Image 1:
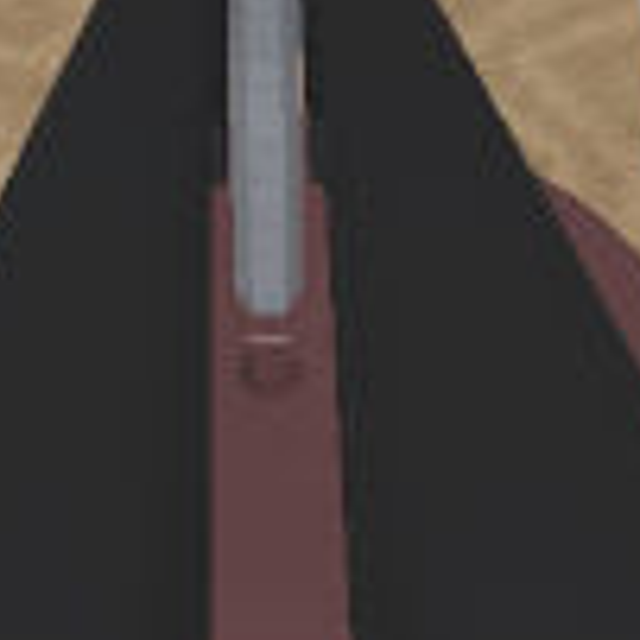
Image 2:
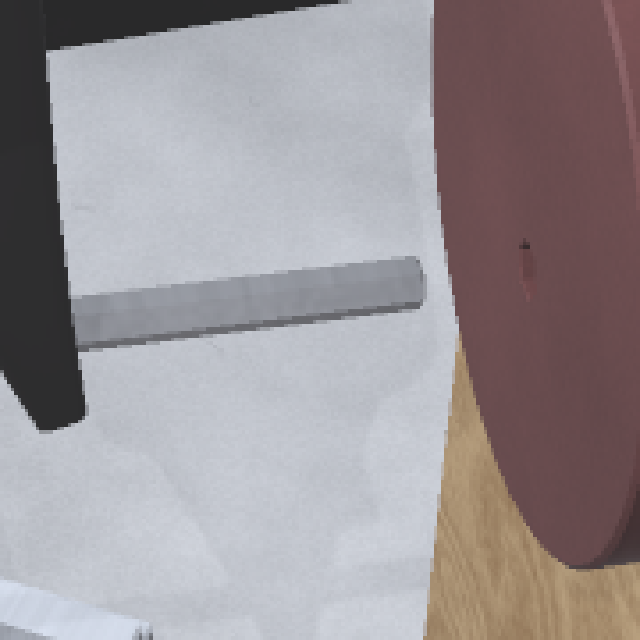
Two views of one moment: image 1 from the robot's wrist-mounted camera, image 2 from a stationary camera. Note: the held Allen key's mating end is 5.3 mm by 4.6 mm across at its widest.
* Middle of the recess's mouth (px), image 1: (270, 368)
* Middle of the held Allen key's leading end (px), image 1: (268, 292)
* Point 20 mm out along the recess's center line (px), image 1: (266, 219)
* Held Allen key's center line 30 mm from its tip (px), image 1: (263, 40)
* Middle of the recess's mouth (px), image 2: (527, 270)
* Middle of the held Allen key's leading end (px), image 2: (419, 282)
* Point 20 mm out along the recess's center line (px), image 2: (326, 295)
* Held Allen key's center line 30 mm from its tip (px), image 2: (108, 320)
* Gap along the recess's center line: 11 mm
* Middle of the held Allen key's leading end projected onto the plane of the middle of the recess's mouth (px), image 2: (527, 268)
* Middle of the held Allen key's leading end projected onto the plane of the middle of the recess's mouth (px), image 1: (270, 370)
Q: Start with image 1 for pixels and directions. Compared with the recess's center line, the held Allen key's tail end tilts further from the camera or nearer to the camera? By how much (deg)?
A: Further, 0.1°
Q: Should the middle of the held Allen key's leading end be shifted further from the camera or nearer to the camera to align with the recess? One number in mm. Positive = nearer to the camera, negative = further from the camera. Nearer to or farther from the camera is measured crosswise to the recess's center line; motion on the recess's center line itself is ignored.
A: 0
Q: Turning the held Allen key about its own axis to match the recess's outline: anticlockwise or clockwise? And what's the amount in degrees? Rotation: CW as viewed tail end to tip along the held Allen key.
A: 0.0°
